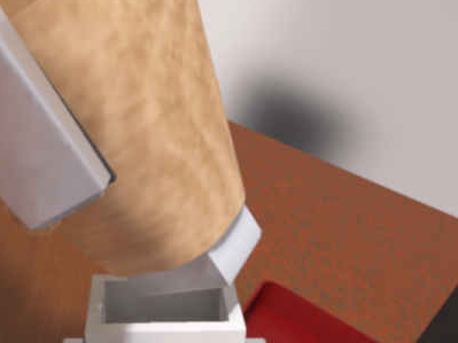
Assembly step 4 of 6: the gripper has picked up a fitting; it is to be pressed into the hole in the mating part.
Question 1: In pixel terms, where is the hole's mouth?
(163, 300)
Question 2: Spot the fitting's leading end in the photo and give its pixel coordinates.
(200, 267)
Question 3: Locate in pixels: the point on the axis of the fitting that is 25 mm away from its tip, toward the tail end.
(134, 171)
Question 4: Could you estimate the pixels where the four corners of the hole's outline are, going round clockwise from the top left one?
(104, 281), (220, 279), (229, 321), (100, 323)
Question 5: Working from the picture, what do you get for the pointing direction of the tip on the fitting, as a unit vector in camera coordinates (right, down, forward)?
[0.53, 0.77, 0.34]
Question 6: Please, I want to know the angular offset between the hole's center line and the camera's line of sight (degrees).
57
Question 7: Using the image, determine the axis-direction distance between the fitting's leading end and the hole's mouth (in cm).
0.80
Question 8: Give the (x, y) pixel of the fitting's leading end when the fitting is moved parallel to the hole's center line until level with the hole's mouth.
(199, 299)
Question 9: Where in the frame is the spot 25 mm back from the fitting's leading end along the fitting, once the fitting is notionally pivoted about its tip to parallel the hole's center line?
(204, 154)
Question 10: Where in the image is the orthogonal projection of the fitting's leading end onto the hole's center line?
(164, 268)
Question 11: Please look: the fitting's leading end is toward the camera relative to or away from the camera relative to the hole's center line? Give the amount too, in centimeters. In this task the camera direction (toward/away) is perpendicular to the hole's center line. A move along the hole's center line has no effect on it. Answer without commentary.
0.05 cm away
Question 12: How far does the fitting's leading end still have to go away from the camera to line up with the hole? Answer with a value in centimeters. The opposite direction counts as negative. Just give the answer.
-0.05
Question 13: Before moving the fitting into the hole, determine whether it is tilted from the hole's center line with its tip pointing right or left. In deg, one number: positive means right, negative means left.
32
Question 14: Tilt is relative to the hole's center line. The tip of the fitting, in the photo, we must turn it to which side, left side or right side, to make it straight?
left
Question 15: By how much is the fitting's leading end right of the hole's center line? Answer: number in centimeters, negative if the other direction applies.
0.76
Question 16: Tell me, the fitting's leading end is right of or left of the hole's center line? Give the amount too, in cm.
0.76 cm right
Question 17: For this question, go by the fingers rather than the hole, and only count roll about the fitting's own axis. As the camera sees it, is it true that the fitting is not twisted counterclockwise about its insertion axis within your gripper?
Yes
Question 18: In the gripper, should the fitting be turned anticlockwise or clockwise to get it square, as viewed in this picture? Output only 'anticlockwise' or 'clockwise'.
anticlockwise
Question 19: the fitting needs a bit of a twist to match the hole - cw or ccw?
ccw
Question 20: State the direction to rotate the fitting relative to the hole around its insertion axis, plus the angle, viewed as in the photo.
counterclockwise, 37°
